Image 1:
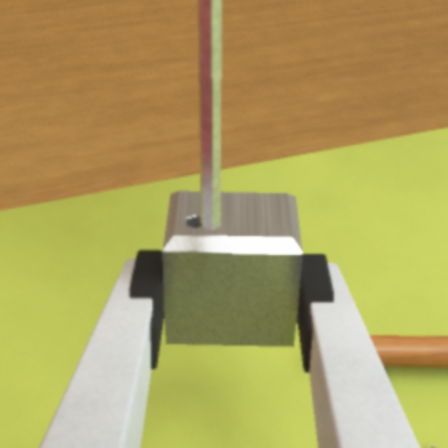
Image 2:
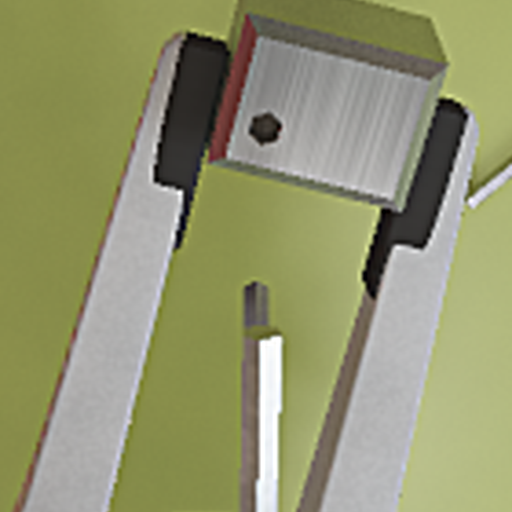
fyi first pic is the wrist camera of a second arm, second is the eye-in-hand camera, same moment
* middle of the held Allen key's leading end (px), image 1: (210, 225)
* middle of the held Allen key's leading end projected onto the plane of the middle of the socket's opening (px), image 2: (255, 259)
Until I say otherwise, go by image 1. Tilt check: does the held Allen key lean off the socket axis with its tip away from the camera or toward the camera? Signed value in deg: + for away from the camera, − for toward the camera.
-1
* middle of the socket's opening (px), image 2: (265, 129)
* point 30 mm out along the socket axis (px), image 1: (195, 62)
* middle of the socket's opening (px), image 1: (195, 221)
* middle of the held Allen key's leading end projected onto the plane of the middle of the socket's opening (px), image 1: (210, 277)
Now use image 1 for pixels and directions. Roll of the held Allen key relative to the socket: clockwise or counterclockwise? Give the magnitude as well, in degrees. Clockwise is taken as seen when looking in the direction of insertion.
Can't tell exactly from this view: somewhere between 13° clockwise and 19° counterclockwise. A closer look or another angle would help.
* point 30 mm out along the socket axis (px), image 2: (269, 219)
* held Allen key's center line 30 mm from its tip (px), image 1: (209, 35)
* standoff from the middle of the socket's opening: 10 mm
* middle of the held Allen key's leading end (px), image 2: (255, 292)
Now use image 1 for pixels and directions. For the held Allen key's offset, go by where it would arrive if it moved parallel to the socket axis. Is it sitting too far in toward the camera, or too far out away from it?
Too far in toward the camera
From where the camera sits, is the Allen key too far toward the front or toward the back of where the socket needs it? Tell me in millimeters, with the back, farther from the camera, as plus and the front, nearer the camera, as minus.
-16 mm
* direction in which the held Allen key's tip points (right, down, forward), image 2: [0.01, -0.43, 0.90]
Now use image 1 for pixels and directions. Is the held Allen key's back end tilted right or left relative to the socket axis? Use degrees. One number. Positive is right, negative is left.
-1
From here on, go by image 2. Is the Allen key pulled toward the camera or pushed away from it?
pushed
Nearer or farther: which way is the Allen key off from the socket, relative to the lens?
Farther
